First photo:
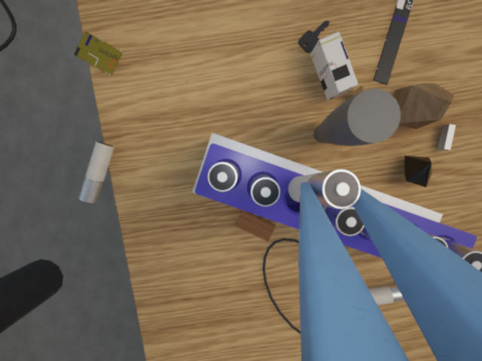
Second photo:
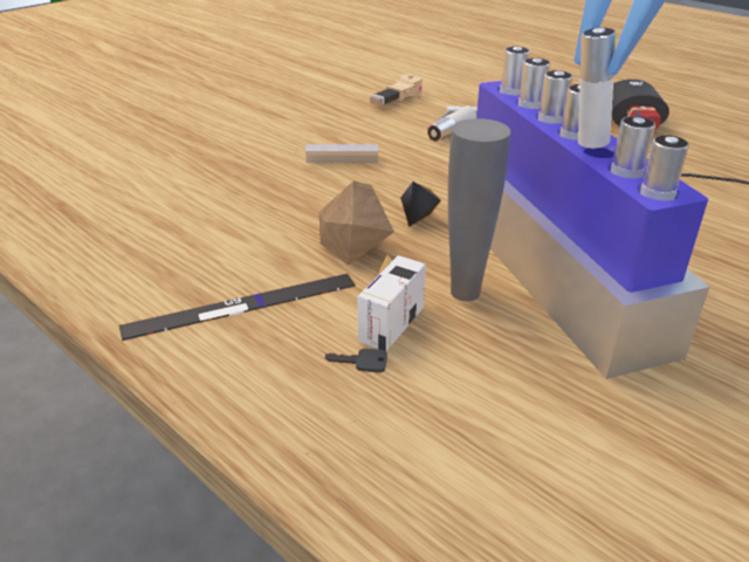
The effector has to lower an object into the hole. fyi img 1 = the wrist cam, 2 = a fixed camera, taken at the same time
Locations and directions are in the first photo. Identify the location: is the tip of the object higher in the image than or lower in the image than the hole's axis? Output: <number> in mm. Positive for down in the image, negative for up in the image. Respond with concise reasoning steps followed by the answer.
Tip at [301, 189], hole at [299, 200]
Gap along the axis ≈ 8.0 mm
Pushed straight in, it lands at [298, 188]
Its miss has a component of 12.2 px up in the image
Scale that way ≈ 1.36 px/mm
Offset = 12.2 / 1.36 = 9.0 mm
So: -9.0
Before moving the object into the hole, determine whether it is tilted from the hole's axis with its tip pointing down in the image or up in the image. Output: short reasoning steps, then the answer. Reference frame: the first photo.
Tip at [301, 189]
50 mm back along its center line: [329, 189]
If it were straight, that would be at [320, 199]
The difference has a component of 10.2 px up in the image
At about 1.93 px/mm, that's 10.2 / 1.93 = 5.3 mm
Its back end leans asin(5.3 / 50) = 6° that way, so its tip points down in the image
So: down
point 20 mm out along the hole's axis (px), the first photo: [305, 204]
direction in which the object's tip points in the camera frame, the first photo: [-0.09, 0.02, 1.00]
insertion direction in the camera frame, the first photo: [0.00, -0.09, 1.00]
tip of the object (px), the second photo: [593, 141]
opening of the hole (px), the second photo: [599, 150]
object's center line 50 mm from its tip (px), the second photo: [597, 59]
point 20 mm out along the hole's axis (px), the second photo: [606, 119]
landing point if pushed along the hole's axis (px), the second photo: [591, 154]
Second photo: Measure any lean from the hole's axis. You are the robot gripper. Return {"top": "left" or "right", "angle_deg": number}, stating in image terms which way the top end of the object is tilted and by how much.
{"top": "left", "angle_deg": 8}
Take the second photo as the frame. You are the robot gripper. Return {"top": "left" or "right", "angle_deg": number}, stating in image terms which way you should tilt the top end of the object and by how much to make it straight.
{"top": "right", "angle_deg": 8}
